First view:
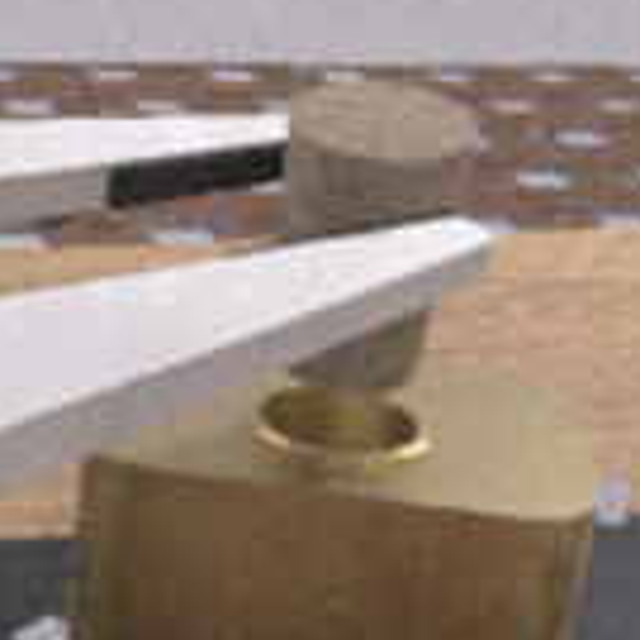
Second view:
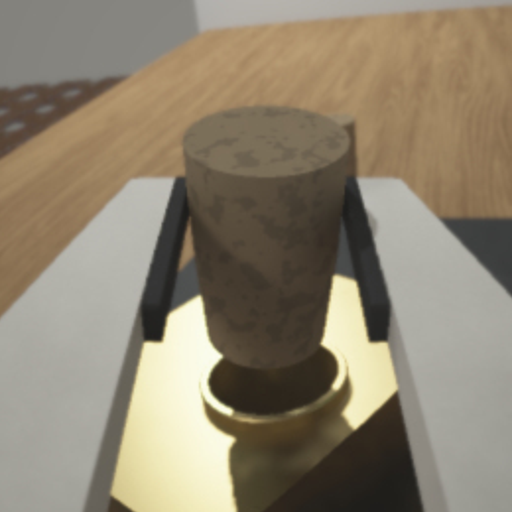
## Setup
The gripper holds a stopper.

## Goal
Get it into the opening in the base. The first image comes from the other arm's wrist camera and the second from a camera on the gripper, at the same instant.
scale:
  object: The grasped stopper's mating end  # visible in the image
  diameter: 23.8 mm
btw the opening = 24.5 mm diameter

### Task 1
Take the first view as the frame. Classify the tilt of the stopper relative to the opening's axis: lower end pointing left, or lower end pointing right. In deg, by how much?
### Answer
0°
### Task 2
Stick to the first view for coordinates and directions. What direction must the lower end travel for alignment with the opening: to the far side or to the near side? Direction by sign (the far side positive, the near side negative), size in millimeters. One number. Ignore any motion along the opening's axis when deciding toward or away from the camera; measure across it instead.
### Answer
0.0
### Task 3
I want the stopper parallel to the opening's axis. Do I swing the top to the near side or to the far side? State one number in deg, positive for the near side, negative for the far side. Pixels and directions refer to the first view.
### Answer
-11
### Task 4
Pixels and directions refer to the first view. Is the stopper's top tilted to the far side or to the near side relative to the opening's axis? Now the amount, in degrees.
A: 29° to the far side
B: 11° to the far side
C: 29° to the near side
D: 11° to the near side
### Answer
D
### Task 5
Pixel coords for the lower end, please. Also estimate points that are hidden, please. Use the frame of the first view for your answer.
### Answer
[347, 356]
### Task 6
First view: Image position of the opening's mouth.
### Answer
[338, 418]
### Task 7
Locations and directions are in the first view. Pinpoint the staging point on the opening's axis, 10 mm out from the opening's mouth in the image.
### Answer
[347, 355]
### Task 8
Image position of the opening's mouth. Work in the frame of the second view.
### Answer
[272, 373]
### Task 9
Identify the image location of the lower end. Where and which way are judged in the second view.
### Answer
[265, 328]
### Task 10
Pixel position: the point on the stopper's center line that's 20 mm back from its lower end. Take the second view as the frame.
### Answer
[265, 234]
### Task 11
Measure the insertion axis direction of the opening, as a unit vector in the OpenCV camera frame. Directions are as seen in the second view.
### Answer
[0.13, 0.95, 0.29]
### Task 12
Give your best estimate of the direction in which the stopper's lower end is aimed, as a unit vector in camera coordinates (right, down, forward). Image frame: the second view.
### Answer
[0.00, 0.91, 0.41]
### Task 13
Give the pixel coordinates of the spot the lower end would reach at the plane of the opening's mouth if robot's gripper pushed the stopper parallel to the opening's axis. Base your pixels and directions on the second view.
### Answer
[273, 373]
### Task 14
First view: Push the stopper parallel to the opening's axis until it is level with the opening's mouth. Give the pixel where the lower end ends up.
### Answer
[338, 418]
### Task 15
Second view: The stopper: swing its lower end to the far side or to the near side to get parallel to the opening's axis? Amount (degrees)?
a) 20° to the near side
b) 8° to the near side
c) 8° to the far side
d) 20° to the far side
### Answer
b
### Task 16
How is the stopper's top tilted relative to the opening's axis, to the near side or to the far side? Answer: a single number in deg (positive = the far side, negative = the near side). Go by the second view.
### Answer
-8
